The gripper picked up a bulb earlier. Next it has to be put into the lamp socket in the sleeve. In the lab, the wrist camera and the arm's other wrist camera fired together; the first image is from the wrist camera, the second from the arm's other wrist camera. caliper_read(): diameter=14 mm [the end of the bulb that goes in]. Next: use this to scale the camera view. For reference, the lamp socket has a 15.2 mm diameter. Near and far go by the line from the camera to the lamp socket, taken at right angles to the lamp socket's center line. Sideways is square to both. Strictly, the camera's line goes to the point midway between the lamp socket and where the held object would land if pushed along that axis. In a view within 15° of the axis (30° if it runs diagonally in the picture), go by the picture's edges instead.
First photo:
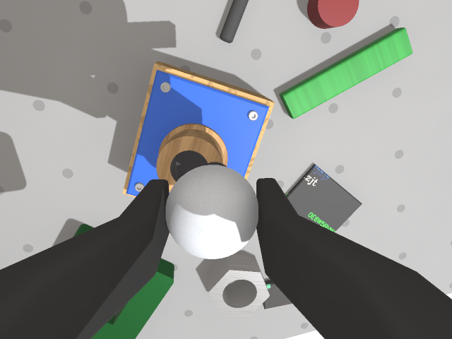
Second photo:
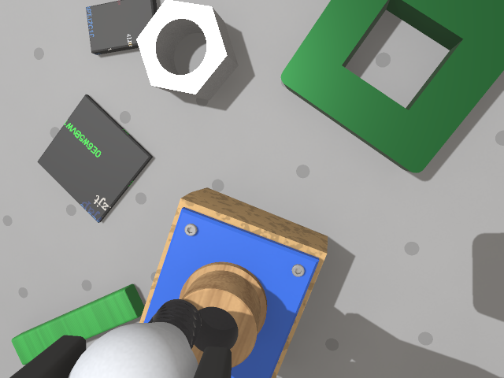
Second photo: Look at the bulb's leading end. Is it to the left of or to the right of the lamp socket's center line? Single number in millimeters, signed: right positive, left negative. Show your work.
Leading end at x=179, y=319, lamp socket at x=213, y=330
Gap along the axis ≈ 1.2 mm
Pushed straight in, it lands at x=180, y=317
Its miss has a component of 34.8 px left
Scale that way ≈ 3.35 px/mm
Offset = 34.8 / 3.35 = 10.4 mm
Final answer: -10.4
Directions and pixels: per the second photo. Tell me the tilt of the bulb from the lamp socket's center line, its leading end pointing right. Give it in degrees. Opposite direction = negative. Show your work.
Leading end at x=179, y=319
20 mm back along its center line: x=154, y=361
If it were straight, that would be at x=154, y=361
The difference has a component of 0.4 px left
At about 4.13 px/mm, that's 0.4 / 4.13 = 0.1 mm
Its back end leans asin(0.1 / 20) = 0° that way
Final answer: 0
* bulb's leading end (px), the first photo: x=214, y=178
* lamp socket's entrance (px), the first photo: x=189, y=169
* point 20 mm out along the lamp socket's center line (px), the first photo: x=183, y=187
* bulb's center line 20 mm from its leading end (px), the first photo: x=213, y=197
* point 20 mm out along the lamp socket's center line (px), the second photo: x=196, y=374
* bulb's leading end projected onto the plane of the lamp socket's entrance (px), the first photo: x=214, y=177
